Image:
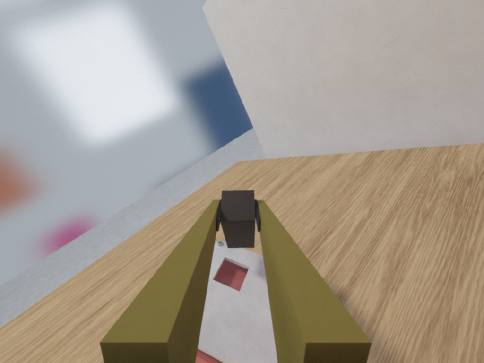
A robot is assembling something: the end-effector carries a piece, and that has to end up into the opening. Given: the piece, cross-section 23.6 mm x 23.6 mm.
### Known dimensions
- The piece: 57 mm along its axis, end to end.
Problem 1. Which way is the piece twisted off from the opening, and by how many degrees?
Counterclockwise, 22°
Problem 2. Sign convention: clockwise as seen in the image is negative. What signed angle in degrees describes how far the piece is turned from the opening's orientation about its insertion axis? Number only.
22
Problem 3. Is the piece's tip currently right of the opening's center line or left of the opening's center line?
right
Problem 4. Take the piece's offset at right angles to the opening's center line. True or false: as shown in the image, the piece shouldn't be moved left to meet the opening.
False
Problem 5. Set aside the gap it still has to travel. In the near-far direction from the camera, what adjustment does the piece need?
Move it nearer the camera.
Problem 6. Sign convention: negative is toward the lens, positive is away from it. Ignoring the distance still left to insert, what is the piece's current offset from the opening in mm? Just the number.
15
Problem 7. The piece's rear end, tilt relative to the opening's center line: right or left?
left
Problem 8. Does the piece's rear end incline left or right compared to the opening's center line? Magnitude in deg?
left, 5°
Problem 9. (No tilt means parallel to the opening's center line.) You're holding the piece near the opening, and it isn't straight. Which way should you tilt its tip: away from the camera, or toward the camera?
toward
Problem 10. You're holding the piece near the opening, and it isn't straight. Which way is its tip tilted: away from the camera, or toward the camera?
away
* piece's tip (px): x=241, y=235
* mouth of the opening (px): x=231, y=272
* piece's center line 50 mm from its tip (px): x=238, y=209
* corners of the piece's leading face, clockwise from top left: x=228, y=223, x=253, y=222, x=254, y=247, x=227, y=248
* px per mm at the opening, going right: 1.0
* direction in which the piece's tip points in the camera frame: [0.04, 0.57, 0.82]
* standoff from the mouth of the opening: 37 mm
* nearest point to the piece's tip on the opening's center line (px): x=234, y=247
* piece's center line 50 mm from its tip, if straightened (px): x=247, y=191
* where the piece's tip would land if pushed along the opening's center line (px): x=237, y=259
